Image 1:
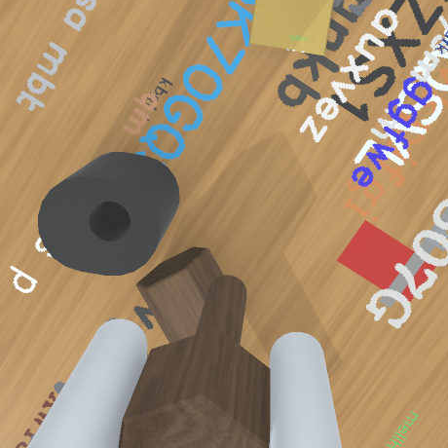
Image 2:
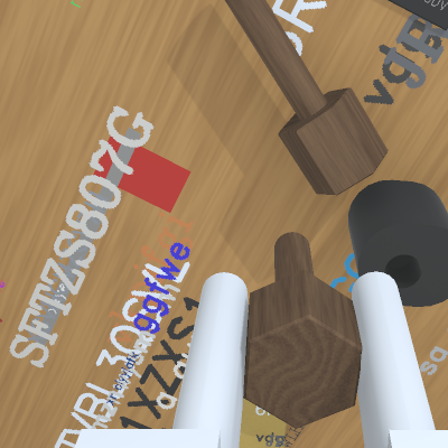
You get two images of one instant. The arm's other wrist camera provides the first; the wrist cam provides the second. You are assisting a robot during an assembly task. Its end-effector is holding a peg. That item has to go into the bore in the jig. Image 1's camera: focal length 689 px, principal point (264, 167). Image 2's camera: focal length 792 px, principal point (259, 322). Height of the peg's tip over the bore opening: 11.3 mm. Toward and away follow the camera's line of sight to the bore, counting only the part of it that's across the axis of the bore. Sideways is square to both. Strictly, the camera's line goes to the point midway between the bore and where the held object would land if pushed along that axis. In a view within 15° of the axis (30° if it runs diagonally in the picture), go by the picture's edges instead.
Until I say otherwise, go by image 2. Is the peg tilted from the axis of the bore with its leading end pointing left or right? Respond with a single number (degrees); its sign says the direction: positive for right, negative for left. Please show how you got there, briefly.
Leading end at (292, 249)
50 mm back along its center line: (299, 340)
If it were straight, that would be at (294, 348)
The difference has a component of 6.5 px right
At about 5.1 px/mm, that's 6.5 / 5.1 = 1.3 mm
Its tail end leans asin(1.3 / 50) = 1° that way, so its leading end points left
Answer: -1

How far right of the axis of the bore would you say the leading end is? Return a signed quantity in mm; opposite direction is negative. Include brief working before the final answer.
Leading end at (292, 249), bore at (403, 271)
Gap along the axis ≈ 11.3 mm
Pushed straight in, it lands at (291, 232)
Its miss has a component of 102.4 px left
Scale that way ≈ 3.77 px/mm
Offset = 102.4 / 3.77 = 27.2 mm
Answer: -27.2

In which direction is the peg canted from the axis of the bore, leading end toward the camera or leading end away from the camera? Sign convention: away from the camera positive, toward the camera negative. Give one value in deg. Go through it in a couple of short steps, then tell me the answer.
If it were straight, the peg would be seen about 23° from end-on
It's seen about 21° from end-on
Its tail end leans 23 - 21 = 2° toward the camera, so its leading end points away from the camera
Answer: +2

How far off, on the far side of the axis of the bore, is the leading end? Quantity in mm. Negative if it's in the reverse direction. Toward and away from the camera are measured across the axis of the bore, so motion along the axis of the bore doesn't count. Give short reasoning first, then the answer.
Image 2: leading end at (292, 249), bore at (403, 271)
Image 1: leading end at (227, 293), bore at (109, 221)
Let g be the gap along the axis, d the offset away from image 2's camera, and s the offset to the right in image 2
s ≈ -27.1 mm
In image 2 it looks -14.1 mm out along the axis: 0.44 g + 0.89 d + 0.13 s = -14.1
In image 1 it looks -4.8 mm out along the axis: 0.34 g - 0.61 d + 0.71 s = -4.8
Solving: g = 11.2 mm, d = -17.4 mm
Answer: -17.4
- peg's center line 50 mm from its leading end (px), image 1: (200, 417)
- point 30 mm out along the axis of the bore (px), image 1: (74, 260)
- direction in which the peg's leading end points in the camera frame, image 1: [0.03, -0.21, 0.98]
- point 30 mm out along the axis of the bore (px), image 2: (420, 324)
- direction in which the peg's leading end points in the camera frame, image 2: [0.01, -0.44, 0.90]
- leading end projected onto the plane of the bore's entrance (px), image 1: (230, 276)
